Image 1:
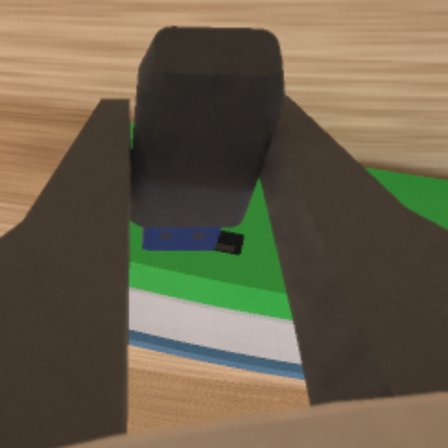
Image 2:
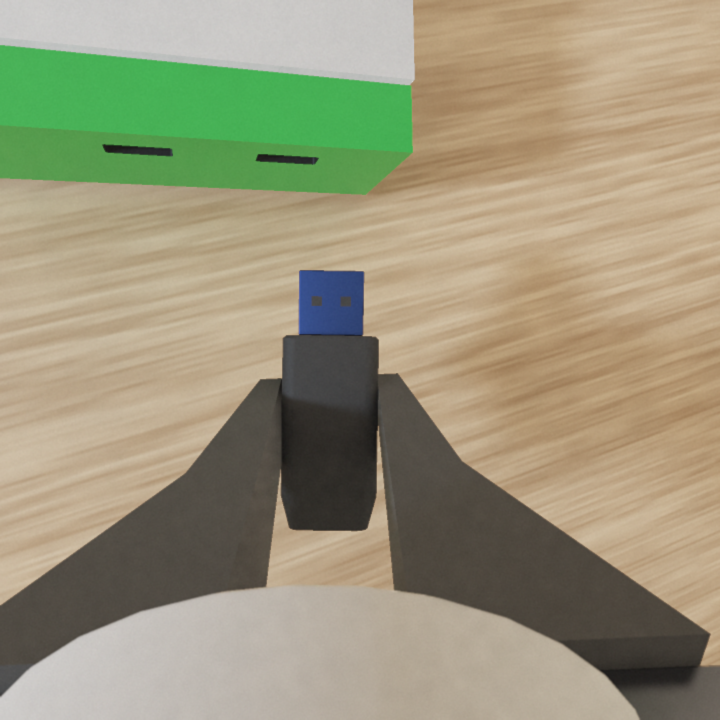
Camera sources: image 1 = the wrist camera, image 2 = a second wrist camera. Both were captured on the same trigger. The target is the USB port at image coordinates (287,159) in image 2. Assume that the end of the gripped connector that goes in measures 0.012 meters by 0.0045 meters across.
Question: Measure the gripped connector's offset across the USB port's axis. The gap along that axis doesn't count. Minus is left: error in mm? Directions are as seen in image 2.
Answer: 8.2 mm

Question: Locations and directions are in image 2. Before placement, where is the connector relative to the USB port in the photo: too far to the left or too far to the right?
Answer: It's too far to the right.

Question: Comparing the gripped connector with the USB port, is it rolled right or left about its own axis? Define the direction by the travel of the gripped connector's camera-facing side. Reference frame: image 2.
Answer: left

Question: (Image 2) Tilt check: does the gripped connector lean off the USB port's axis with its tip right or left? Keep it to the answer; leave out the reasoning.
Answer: right

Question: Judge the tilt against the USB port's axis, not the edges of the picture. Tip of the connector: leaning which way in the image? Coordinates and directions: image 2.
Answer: Right

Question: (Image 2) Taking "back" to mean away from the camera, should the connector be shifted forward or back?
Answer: back
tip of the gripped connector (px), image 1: (177, 239)
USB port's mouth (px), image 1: (212, 239)
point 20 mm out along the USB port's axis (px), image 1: (223, 189)
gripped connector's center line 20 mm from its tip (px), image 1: (191, 177)
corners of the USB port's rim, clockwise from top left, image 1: (185, 222), (244, 234), (240, 255), (179, 243)
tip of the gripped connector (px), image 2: (332, 271)
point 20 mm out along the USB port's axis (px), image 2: (289, 256)
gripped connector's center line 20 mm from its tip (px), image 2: (330, 378)
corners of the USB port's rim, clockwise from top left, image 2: (257, 153), (319, 157), (314, 164), (255, 161)
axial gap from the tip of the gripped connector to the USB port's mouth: 24.9 mm
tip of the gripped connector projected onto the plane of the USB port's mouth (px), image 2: (328, 137)
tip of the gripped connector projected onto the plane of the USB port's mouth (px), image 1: (169, 295)

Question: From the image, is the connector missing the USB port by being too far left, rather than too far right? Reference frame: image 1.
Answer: Yes
